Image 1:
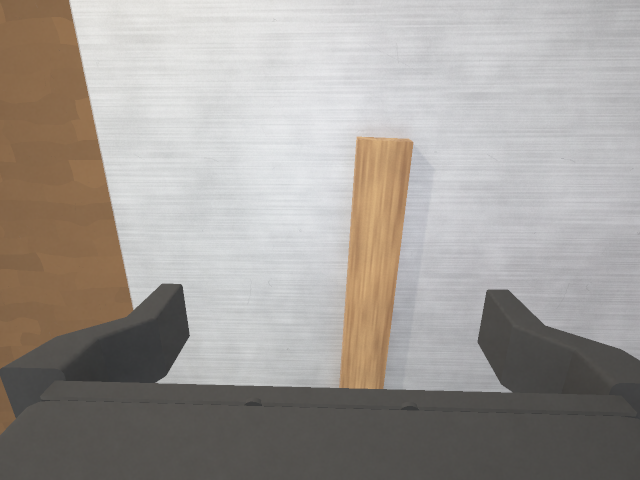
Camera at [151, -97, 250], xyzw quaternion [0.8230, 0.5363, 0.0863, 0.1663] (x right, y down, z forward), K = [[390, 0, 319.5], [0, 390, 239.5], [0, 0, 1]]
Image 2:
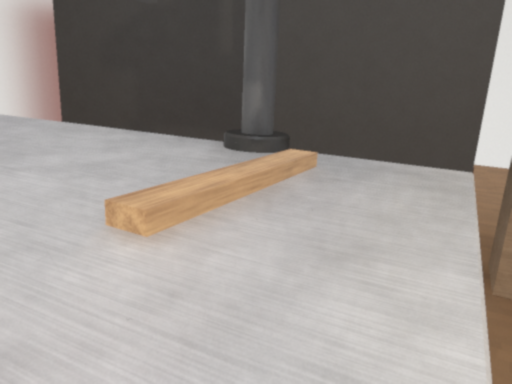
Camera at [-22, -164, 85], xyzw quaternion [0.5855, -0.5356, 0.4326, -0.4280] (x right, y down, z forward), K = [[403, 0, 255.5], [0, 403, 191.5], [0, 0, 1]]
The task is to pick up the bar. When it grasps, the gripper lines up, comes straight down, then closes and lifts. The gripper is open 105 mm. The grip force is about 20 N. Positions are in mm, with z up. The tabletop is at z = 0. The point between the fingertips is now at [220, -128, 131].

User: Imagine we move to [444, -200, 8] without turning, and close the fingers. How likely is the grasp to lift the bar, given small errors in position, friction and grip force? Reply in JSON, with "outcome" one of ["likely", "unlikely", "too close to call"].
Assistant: {"outcome": "unlikely"}

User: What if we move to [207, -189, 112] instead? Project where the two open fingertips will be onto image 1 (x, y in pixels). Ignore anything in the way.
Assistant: [63, 311] and [311, 316]
